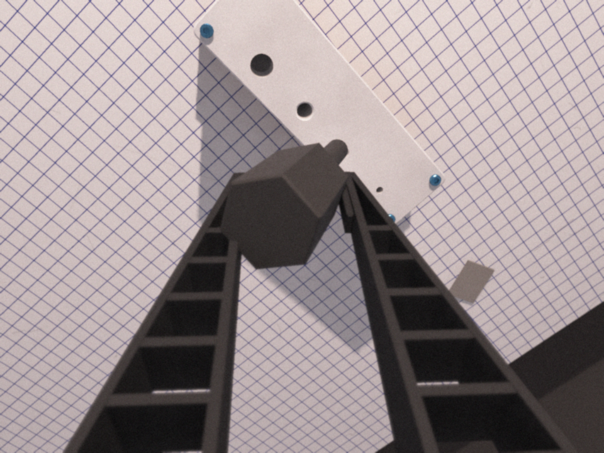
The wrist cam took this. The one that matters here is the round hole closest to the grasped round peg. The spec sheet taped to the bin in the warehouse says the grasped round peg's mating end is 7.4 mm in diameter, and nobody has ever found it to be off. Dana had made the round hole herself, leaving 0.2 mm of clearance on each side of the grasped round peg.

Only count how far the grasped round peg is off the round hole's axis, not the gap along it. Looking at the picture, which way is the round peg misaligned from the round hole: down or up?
Up

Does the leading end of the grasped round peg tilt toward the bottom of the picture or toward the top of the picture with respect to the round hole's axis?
Down

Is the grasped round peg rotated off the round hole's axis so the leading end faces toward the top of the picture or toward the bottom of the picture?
Down

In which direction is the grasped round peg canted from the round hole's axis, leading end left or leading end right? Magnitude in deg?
20.8 degrees right
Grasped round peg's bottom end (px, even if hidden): (337, 149)
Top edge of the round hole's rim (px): (304, 103)
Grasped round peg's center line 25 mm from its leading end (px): (321, 167)
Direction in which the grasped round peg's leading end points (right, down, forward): [0.27, -0.36, 0.89]
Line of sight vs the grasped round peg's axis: 16.0 degrees

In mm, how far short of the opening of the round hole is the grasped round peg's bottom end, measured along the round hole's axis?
Can't tell exactly from nearly end-on: about 61 to 85 mm. A side view would help.
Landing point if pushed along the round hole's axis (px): (311, 109)
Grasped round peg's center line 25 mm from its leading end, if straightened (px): (352, 171)
